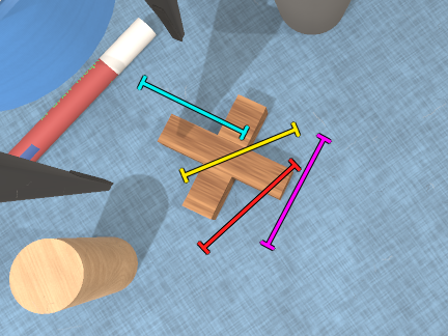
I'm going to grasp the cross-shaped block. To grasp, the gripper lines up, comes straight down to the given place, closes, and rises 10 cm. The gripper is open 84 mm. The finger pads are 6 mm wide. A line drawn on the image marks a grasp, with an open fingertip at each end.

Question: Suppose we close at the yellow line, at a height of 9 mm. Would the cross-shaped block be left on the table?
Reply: No
